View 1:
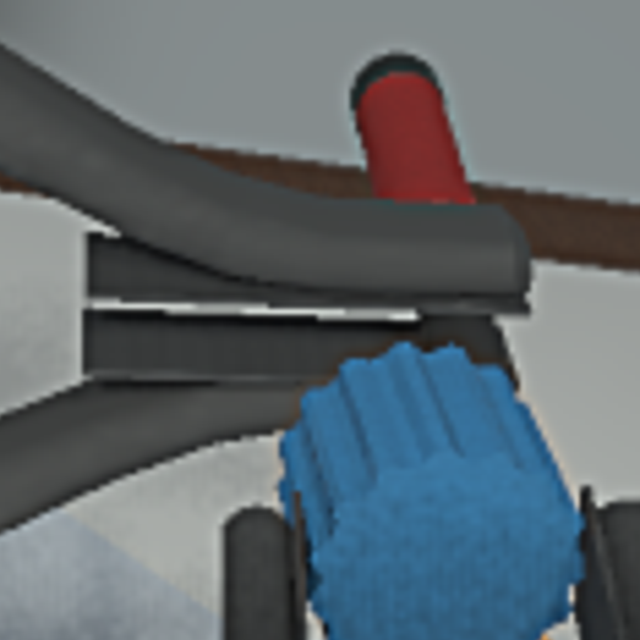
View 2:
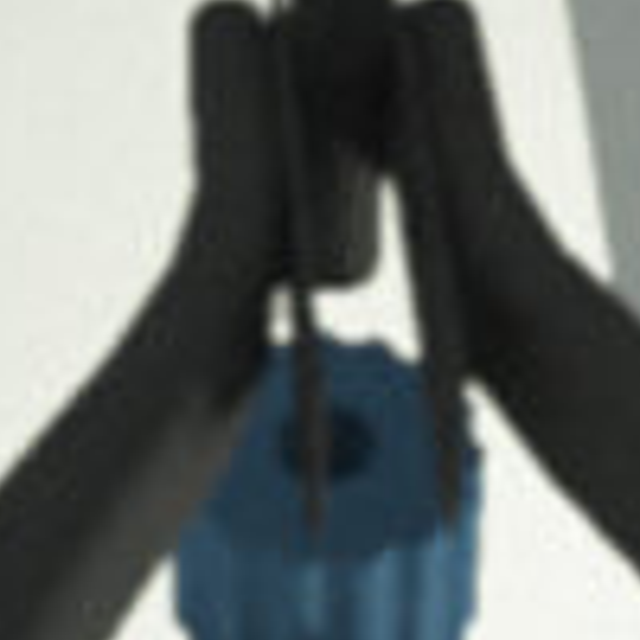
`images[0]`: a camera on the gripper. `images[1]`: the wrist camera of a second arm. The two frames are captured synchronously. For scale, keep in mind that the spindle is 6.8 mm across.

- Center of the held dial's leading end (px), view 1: (406, 460)
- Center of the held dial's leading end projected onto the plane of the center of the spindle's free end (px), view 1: (393, 400)
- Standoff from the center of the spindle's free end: 10 mm
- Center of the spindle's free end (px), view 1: (476, 395)
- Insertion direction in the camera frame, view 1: [-0.08, -0.53, 0.84]
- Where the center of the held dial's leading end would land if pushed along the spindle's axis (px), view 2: (328, 331)
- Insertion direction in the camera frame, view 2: [-0.02, -0.84, -0.54]
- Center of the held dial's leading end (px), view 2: (324, 442)
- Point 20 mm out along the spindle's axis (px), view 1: (512, 525)
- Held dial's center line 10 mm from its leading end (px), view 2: (324, 542)
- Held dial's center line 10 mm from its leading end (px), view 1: (431, 526)
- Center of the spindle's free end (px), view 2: (331, 262)

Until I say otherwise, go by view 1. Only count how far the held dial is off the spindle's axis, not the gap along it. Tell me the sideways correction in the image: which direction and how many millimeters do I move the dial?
Right, 7 mm

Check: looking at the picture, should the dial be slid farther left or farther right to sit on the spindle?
Farther right
